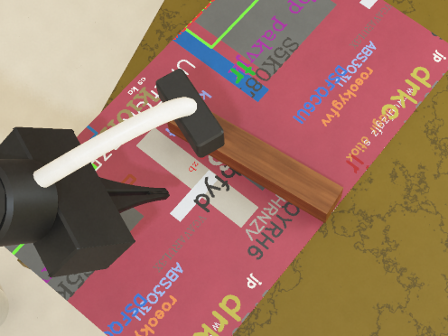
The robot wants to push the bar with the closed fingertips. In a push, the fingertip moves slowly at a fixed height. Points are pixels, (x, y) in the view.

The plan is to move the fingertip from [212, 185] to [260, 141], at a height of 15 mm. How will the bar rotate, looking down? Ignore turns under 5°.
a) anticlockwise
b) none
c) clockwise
c
